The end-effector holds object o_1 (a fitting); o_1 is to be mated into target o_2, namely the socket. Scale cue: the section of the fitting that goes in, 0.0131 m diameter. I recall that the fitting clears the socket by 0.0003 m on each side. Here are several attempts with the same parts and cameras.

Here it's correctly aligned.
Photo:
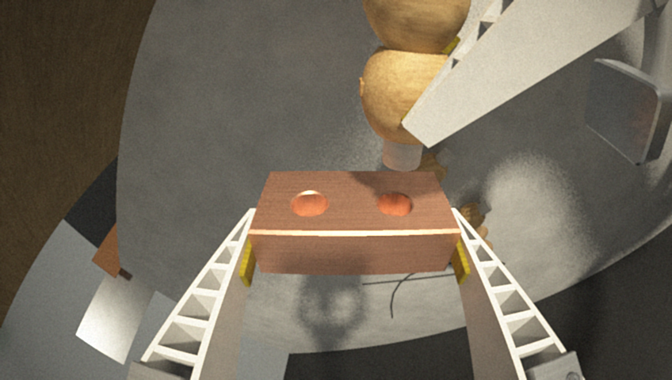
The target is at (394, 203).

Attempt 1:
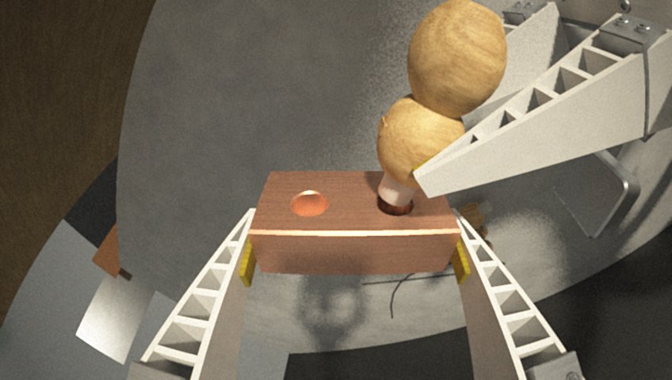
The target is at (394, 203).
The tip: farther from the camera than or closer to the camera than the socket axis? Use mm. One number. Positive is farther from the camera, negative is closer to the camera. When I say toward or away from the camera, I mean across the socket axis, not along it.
+2
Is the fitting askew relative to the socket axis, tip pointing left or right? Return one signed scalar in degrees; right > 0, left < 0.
-15
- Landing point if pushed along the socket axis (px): (393, 199)
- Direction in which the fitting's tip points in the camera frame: [-0.27, 0.76, 0.59]

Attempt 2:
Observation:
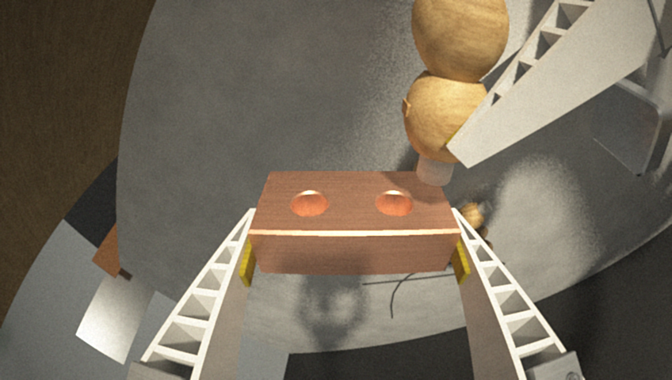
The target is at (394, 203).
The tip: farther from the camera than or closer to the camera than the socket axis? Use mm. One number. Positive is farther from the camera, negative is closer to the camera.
+7
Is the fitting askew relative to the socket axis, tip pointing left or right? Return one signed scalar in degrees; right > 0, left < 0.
-1
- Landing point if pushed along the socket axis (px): (427, 199)
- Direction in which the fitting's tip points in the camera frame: [-0.03, 0.81, 0.58]

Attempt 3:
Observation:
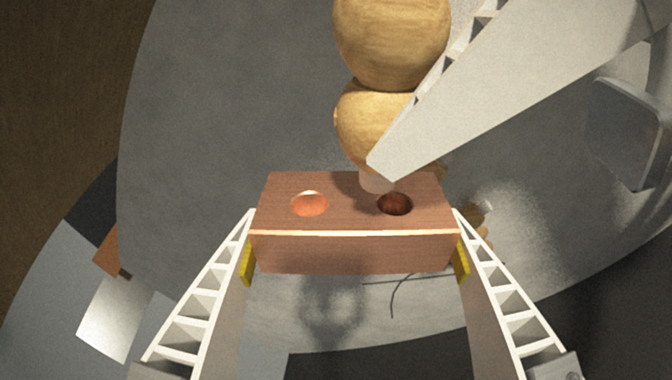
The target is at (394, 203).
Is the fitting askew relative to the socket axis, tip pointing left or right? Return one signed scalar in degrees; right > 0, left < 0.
-1
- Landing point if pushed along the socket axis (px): (375, 202)
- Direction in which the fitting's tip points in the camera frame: [0.00, 0.73, 0.69]
